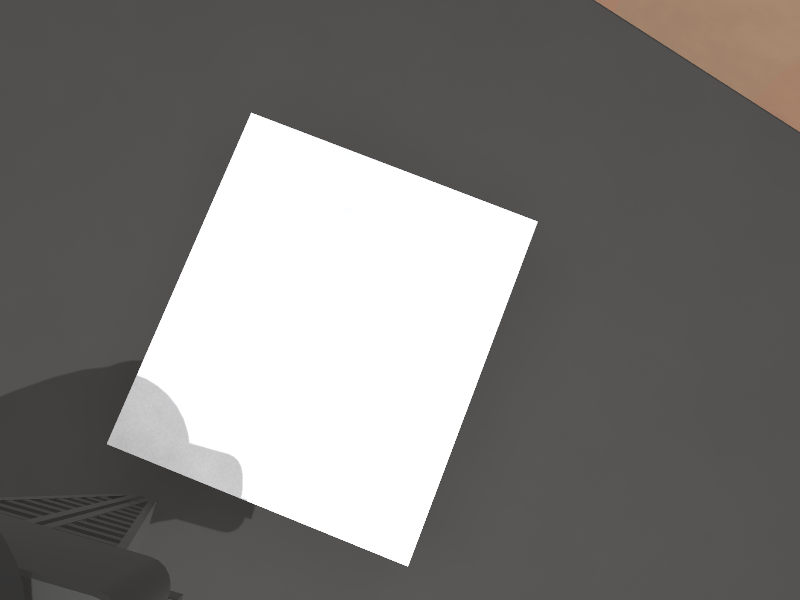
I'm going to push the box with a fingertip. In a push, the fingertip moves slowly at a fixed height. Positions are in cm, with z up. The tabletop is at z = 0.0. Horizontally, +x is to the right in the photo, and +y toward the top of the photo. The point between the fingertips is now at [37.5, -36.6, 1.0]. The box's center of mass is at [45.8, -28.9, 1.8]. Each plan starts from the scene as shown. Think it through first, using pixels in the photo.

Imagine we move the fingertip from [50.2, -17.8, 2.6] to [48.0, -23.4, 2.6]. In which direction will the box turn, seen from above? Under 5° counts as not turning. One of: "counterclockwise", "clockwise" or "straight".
Center of mass: [330, 334]
Path: [428, 85] to [379, 208]
The line of the push goes through the center of mass.
That leaves almost no lever to turn it.
Answer: straight

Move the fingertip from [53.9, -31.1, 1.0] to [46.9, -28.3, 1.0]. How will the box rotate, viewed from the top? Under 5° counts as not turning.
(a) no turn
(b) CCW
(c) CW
Center of mass: [330, 334]
Path: [511, 383] to [354, 322]
Looking along the push, its line passes 0.9 cm right of the center of mass.
Pushing on the right turns it counterclockwise.
Answer: b

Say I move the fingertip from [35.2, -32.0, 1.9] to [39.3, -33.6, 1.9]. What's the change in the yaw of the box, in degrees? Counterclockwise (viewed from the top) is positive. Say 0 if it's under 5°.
Center of mass: [330, 334]
Path: [83, 405] to [176, 443]
Looking along the push, its line passes 6.8 cm right of the center of mass.
Pushing on the right turns it counterclockwise.
Answer: 13

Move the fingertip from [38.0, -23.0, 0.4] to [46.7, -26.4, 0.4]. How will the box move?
Center of mass: [330, 334]
Path: [167, 211] to [352, 283]
Looking along the push, its line passes 2.6 cm left of the center of mass.
Pushing on the left turns it clockwise.
Answer: It slides, and turns clockwise by about 20° (seen from above).

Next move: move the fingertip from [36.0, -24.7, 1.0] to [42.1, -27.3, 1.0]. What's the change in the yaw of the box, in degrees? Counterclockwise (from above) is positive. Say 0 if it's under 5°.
Center of mass: [330, 334]
Path: [118, 243] to [250, 300]
The line of the push goes through the center of mass.
That leaves almost no lever to turn it.
Answer: 0

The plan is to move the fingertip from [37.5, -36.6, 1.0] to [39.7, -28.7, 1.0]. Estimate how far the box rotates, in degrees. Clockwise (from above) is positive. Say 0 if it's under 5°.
Center of mass: [330, 334]
Path: [139, 511] to [196, 329]
Looking along the push, its line passes 6.0 cm left of the center of mass.
Pushing on the left turns it clockwise.
Answer: 23
